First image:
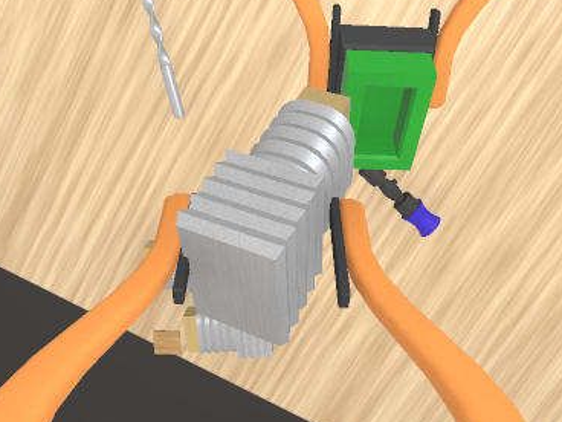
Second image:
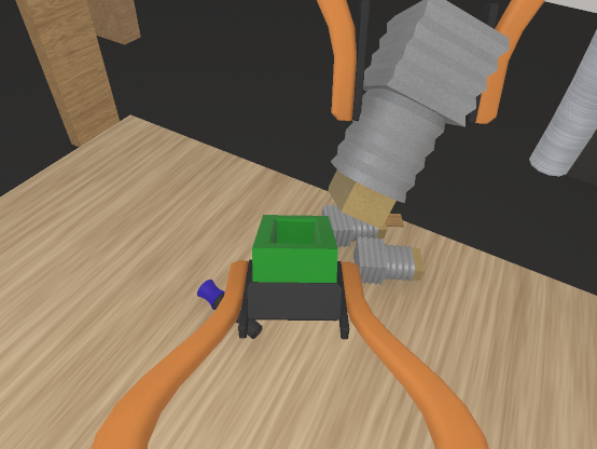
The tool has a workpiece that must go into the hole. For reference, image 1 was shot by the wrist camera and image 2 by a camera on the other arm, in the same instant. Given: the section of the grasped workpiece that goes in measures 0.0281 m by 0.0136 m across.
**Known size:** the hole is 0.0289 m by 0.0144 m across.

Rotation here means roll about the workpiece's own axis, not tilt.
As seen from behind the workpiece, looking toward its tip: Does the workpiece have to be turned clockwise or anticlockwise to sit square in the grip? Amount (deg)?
5° clockwise
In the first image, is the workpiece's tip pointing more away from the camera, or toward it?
away
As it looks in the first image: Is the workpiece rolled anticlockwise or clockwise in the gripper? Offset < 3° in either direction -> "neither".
anticlockwise
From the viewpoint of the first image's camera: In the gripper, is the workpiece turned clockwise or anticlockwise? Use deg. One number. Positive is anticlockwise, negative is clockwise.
+5
